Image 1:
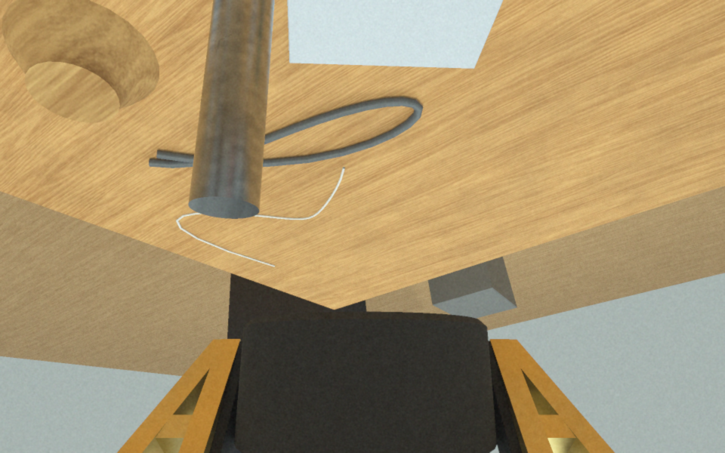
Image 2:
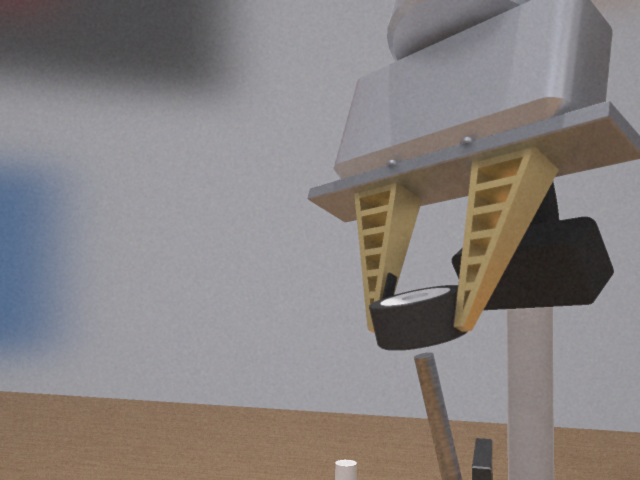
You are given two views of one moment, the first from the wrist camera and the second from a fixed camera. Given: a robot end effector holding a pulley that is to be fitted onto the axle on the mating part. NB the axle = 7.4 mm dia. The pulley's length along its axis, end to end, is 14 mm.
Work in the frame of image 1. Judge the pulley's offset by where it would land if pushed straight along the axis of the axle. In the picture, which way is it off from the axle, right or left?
right
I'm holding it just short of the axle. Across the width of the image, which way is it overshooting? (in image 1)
To the right.
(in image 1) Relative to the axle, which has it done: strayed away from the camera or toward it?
away
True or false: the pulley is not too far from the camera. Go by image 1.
False
